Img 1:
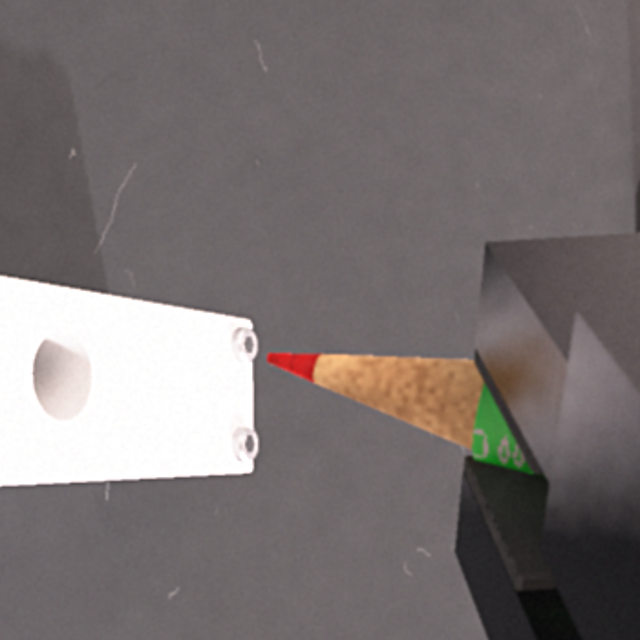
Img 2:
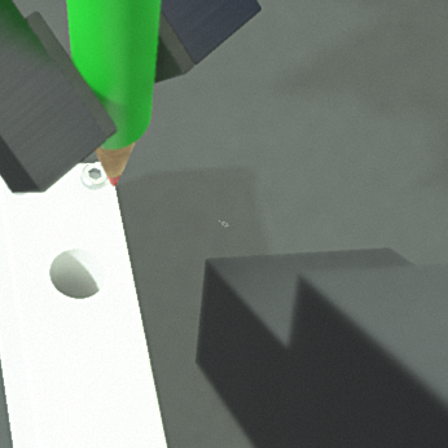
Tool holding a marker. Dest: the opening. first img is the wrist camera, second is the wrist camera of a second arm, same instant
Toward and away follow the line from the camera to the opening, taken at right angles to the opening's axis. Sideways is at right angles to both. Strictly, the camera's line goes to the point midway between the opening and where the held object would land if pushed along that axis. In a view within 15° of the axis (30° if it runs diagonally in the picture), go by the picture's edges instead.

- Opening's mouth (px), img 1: [63, 375]
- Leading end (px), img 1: [268, 357]
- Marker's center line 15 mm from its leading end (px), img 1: [375, 381]
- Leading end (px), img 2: [113, 183]
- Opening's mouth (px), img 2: [77, 273]
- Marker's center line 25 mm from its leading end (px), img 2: [113, 126]
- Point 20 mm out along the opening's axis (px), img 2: [93, 229]
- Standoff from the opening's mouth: 36.9 mm
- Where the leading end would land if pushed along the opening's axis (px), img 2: [81, 272]
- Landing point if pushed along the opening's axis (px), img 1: [61, 368]

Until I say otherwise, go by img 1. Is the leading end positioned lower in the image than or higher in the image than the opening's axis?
Higher

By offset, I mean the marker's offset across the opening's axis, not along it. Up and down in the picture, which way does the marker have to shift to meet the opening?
Down

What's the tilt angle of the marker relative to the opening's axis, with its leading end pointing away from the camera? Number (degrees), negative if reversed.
-7.9

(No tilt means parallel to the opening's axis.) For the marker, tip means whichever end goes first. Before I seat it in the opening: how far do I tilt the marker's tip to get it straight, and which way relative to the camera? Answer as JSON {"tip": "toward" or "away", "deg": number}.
{"tip": "away", "deg": 7.9}

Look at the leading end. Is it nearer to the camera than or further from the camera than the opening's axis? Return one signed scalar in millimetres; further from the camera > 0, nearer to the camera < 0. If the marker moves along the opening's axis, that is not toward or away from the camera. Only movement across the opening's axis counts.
-0.3

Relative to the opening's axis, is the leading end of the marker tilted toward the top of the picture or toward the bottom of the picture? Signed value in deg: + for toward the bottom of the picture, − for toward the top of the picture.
-14.6

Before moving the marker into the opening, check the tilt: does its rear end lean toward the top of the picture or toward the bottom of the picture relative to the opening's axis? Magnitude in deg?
14.6° down

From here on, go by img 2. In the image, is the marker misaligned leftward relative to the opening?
No

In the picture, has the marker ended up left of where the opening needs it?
No

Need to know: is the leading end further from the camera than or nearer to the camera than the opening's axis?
Further

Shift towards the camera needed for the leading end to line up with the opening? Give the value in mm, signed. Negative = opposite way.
0.8
